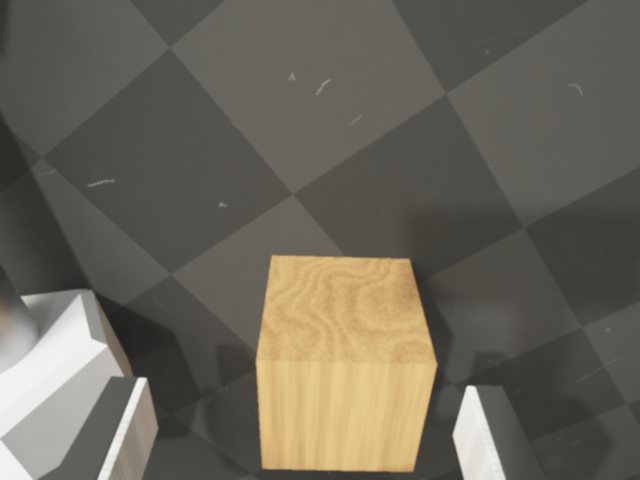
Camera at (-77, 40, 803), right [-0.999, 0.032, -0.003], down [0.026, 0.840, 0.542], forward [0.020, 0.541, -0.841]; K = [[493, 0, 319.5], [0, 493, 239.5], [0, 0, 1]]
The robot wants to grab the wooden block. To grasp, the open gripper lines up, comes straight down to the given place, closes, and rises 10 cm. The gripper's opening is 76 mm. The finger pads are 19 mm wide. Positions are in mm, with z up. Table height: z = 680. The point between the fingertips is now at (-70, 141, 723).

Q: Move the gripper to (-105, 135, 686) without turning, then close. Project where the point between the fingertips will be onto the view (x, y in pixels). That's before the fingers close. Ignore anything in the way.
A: (425, 292)

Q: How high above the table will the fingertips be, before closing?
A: 6 mm

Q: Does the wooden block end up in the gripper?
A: No.

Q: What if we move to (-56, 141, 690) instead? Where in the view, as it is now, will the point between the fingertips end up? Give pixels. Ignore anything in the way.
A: (264, 319)

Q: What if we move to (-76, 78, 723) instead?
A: (323, 176)
